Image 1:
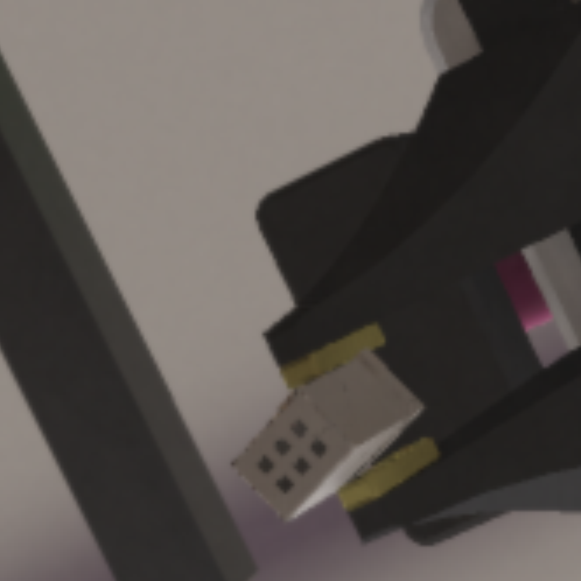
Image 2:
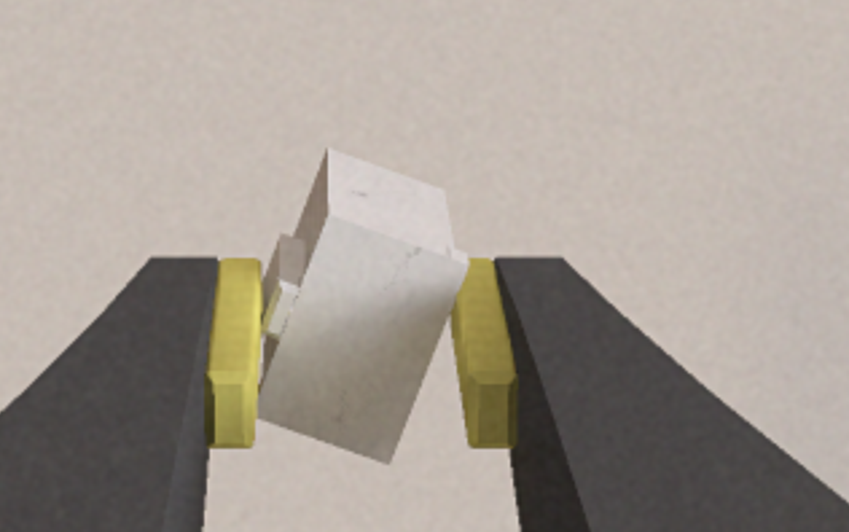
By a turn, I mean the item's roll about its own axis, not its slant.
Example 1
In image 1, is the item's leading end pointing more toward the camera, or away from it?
Toward
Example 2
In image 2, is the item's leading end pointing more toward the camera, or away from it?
Away
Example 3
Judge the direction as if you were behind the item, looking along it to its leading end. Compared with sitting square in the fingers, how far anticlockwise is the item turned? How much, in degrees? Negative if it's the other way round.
-20
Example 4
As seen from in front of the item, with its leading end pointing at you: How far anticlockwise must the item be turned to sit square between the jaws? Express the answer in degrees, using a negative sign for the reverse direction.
-20
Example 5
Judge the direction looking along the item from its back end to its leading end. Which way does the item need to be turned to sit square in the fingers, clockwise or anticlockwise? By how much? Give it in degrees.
Anticlockwise, 20 degrees
